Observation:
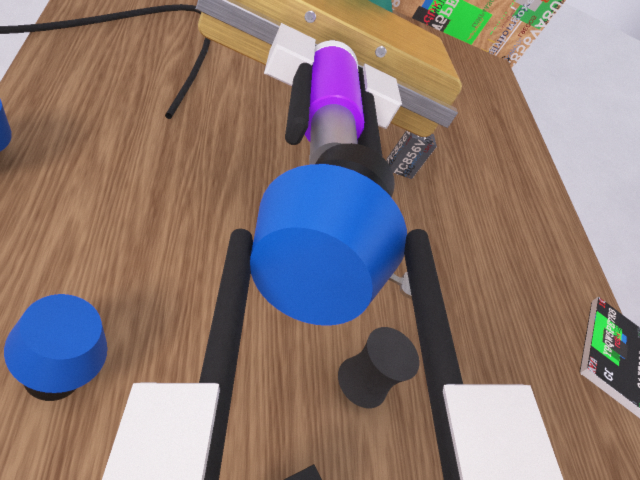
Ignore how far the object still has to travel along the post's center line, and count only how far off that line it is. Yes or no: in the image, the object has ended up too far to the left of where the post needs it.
No

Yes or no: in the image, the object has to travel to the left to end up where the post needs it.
Yes

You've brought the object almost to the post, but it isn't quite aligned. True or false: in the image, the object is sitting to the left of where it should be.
False

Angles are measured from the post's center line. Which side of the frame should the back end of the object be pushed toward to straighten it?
Right
